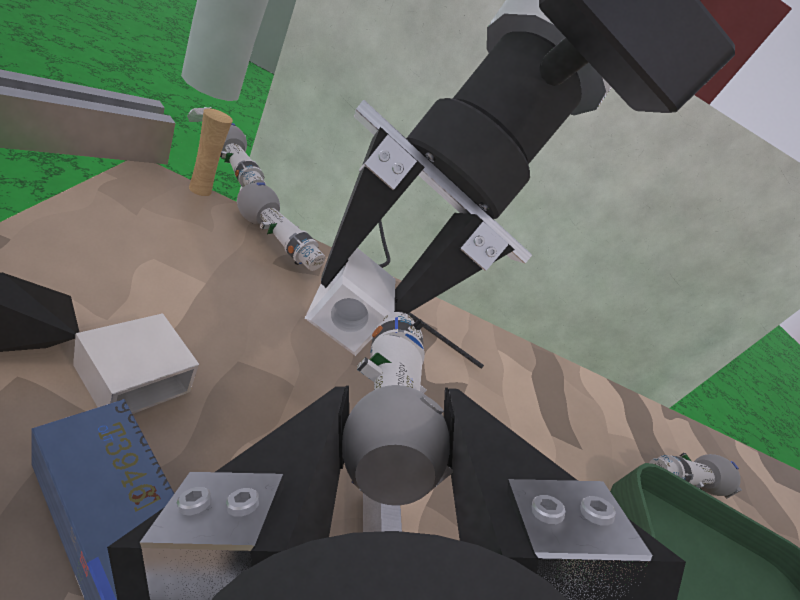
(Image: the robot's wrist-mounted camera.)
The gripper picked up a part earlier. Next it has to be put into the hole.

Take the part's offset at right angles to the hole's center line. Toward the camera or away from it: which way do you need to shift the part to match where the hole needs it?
Away
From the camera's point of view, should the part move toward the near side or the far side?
Toward the far side.
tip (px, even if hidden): (397, 326)
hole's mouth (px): (349, 315)
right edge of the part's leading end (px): (414, 329)
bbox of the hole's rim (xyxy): [330, 298, 368, 332]
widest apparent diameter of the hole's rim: 38 px
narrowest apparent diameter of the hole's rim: 34 px
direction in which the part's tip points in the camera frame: [0.02, -0.39, 0.92]
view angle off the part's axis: 26.9°
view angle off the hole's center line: 26.3°
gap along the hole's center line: 1.1 cm
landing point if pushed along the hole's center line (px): (398, 315)
